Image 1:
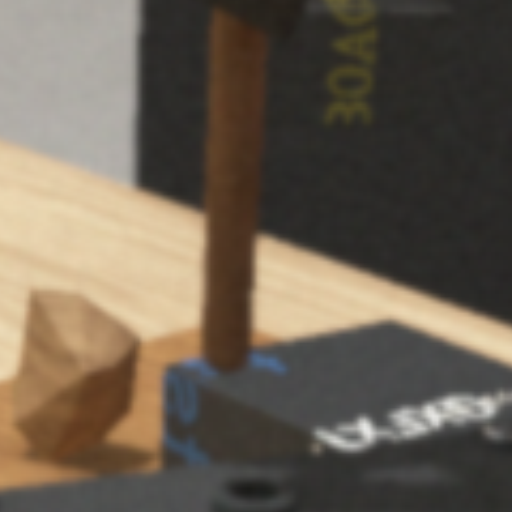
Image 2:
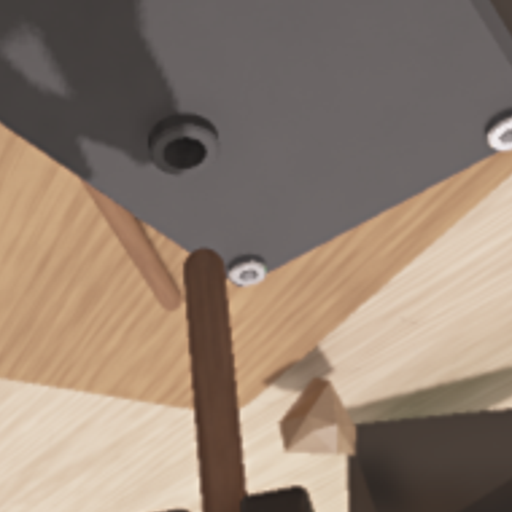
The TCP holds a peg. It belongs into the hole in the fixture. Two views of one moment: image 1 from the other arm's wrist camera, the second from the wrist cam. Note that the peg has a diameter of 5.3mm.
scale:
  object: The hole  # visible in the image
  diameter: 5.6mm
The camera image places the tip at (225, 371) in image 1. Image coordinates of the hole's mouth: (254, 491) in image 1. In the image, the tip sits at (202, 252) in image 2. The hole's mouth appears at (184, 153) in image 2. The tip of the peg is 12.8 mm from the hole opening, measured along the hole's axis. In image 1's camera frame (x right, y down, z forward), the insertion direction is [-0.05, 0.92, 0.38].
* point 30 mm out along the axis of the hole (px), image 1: (268, 207)
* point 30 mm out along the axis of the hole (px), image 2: (207, 358)
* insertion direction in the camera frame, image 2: [-0.10, -0.92, 0.38]
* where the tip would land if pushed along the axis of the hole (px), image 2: (193, 171)
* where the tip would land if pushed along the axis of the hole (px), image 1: (220, 490)

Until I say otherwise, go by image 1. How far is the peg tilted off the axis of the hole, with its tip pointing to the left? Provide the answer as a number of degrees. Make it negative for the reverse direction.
0.0

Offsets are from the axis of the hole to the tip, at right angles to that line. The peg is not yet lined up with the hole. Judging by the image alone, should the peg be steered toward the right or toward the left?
Toward the right

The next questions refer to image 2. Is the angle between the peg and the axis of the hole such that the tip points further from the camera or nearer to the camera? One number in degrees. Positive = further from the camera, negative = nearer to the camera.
-0.2

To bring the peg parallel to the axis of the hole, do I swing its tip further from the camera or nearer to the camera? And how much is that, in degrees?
0.2° further
